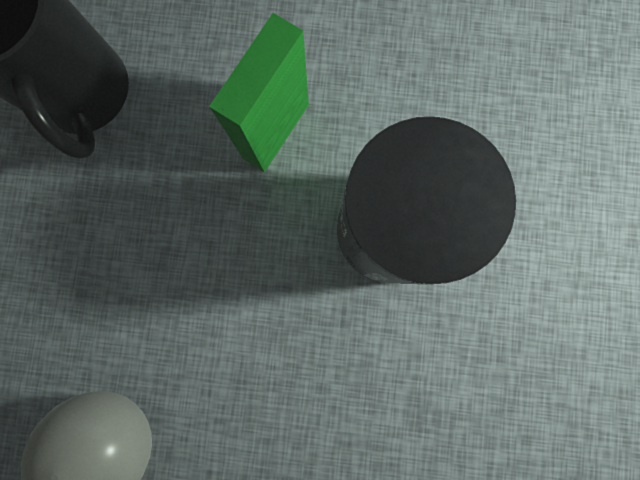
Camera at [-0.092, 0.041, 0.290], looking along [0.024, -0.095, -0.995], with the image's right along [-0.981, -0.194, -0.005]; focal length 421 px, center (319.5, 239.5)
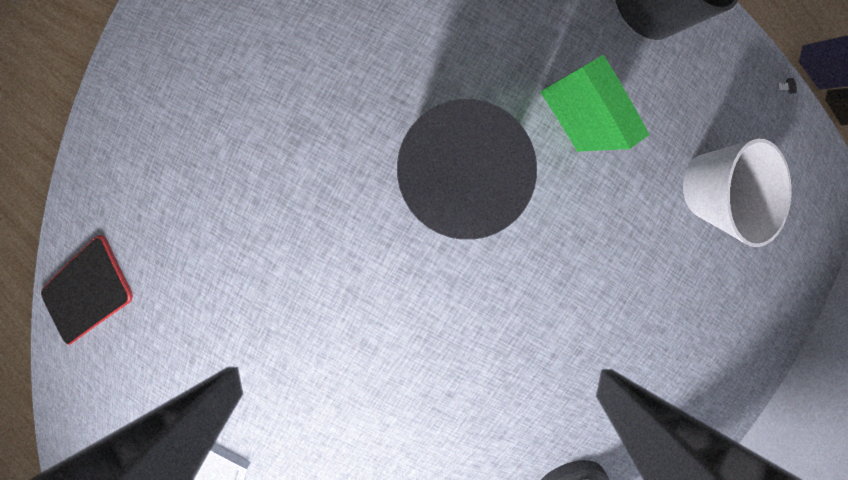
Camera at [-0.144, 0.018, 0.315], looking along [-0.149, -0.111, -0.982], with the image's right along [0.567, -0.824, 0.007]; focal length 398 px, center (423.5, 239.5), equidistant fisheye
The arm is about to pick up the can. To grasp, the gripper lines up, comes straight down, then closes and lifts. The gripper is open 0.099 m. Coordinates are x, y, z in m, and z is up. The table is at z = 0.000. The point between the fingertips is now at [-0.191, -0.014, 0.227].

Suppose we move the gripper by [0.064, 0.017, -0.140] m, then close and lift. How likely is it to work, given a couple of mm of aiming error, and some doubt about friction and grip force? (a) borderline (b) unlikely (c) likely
c

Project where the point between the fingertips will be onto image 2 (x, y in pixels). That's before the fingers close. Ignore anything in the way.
[460, 155]

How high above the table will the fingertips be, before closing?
0.086 m

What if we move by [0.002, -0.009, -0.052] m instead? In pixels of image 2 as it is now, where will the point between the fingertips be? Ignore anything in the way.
[442, 325]

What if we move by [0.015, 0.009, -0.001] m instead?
[422, 329]

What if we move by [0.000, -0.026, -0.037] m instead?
[478, 370]

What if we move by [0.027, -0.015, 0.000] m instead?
[528, 344]
